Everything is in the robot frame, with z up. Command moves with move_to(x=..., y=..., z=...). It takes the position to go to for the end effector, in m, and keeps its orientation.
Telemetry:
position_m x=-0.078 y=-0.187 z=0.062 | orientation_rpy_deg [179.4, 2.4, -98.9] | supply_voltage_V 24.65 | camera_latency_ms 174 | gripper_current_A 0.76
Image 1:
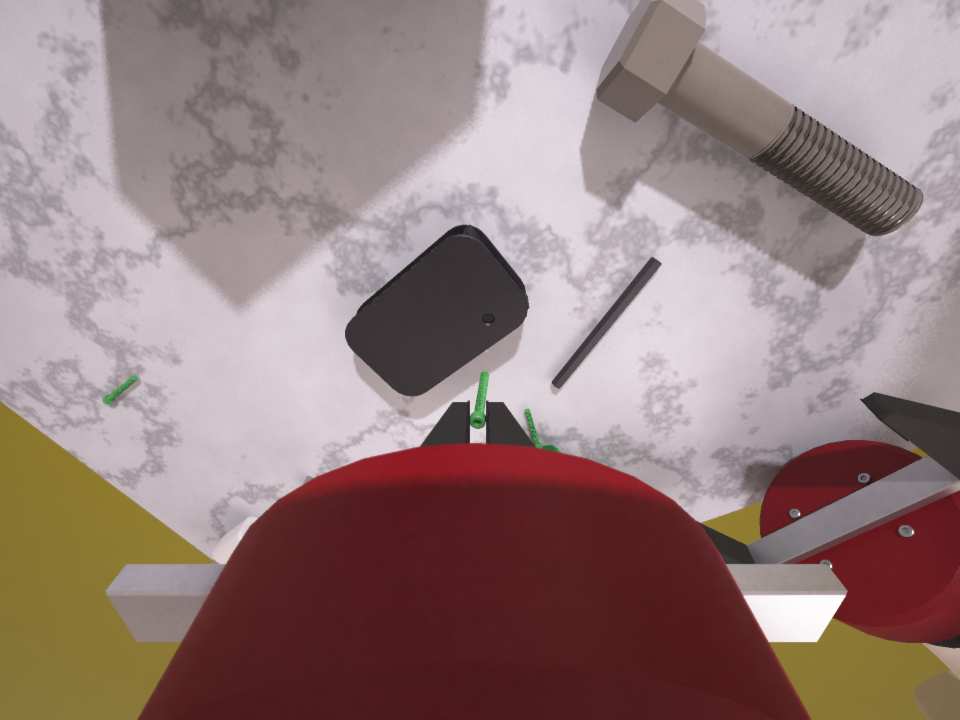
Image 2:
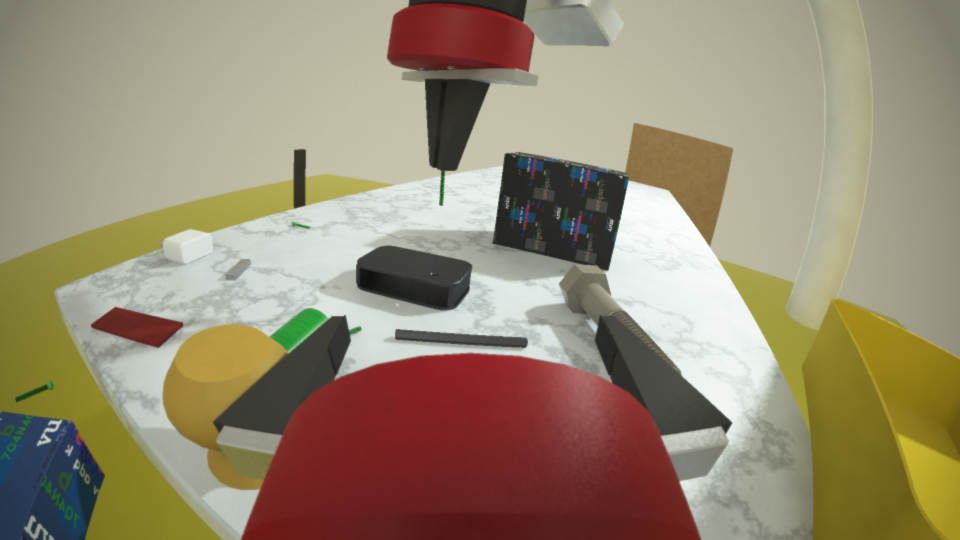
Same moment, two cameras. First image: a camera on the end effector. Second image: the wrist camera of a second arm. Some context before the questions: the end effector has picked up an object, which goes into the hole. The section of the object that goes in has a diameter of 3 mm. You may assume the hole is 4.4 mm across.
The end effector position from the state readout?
x=-0.078 y=-0.187 z=0.062

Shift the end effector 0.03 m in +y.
move_to(x=-0.078, y=-0.157, z=0.062)
